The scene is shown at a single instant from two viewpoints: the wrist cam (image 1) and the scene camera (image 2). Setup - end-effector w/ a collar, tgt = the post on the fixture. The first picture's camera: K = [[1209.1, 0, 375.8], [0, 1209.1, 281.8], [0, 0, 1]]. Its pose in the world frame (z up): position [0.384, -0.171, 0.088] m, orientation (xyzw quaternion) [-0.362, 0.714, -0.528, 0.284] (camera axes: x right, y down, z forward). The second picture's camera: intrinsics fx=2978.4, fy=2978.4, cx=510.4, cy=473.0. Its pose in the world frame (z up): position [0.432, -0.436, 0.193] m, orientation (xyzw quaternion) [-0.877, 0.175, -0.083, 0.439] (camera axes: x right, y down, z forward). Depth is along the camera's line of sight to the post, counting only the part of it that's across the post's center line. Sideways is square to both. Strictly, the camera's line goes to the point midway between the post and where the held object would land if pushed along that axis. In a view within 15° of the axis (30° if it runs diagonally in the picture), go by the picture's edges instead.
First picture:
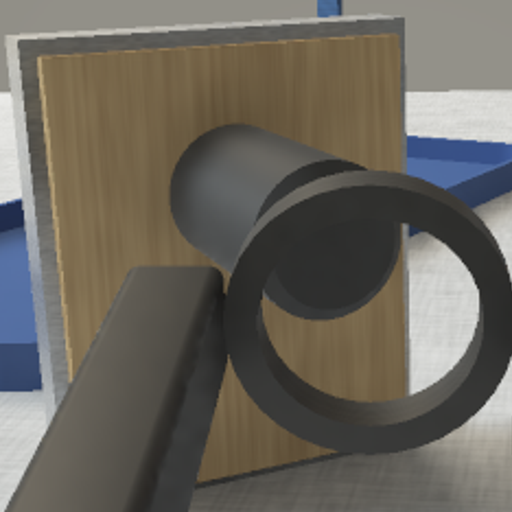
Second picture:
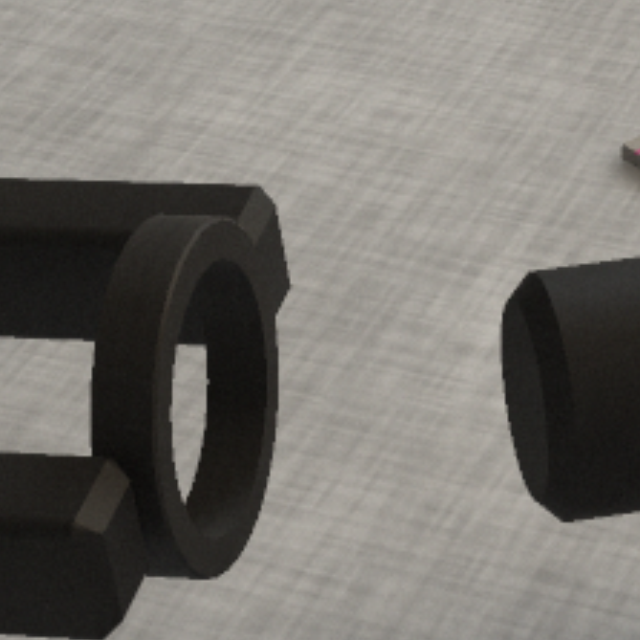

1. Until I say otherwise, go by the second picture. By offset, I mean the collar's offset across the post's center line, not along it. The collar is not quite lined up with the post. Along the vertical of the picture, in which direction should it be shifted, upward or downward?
Downward
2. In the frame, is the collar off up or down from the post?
up
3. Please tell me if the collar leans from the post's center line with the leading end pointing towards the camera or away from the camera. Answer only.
towards
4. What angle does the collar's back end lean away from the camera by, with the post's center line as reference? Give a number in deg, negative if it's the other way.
+25
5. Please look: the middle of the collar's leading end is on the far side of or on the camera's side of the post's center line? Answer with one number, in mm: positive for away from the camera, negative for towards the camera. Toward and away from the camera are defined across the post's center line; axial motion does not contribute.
+5.6
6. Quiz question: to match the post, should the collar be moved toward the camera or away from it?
Toward it
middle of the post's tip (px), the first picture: [334, 244]
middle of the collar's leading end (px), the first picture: [370, 305]
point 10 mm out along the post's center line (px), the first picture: [369, 262]
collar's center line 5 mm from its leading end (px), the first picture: [370, 324]
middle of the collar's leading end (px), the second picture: [221, 398]
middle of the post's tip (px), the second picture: [523, 400]
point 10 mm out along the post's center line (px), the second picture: [405, 417]
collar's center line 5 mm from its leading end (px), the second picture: [164, 396]
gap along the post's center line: 24.2 mm
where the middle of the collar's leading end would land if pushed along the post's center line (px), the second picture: [505, 359]
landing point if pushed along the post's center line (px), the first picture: [285, 254]
